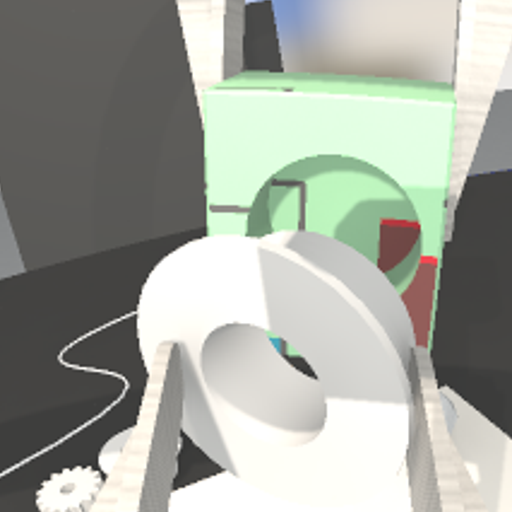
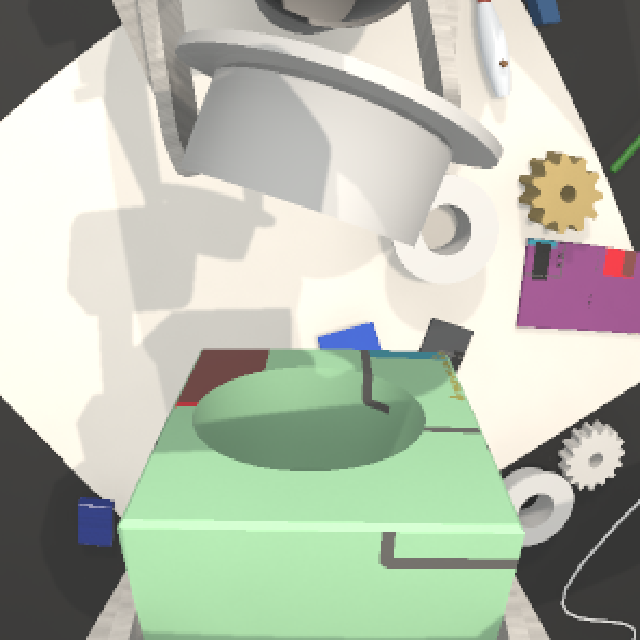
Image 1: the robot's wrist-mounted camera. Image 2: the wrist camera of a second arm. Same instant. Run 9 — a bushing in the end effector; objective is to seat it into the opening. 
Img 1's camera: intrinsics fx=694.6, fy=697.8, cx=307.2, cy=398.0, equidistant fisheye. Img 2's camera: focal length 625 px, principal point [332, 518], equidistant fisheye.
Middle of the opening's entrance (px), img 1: [332, 241]
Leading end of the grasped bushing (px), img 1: [317, 328]
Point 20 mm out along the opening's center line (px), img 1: [318, 276]
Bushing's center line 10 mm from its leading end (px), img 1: [289, 357]
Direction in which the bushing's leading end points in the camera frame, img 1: [0.48, -0.57, 0.66]
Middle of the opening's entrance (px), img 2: [309, 410]
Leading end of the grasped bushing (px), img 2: [298, 203]
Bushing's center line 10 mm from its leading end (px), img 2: [321, 145]
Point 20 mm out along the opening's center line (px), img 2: [309, 296]
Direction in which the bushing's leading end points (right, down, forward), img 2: [-0.35, 0.82, 0.44]
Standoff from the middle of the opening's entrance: 34.4 mm
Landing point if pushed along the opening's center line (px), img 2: [298, 400]
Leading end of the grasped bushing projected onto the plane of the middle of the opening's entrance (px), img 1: [340, 258]
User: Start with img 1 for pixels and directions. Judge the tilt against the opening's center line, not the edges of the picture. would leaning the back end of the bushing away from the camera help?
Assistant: no
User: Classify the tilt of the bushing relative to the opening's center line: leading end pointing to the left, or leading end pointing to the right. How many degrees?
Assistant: 16 deg right
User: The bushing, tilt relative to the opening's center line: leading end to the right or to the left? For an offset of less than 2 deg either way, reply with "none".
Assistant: Right
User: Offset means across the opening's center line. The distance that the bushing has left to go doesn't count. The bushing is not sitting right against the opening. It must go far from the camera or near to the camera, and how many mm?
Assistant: Near to the camera, by 3.2 mm.
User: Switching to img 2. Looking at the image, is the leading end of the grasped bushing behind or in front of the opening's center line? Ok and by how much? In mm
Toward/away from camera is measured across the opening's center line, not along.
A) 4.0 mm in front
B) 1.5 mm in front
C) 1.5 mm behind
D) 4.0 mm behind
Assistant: D
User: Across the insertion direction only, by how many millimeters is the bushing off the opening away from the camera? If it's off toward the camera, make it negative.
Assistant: +4.0 mm
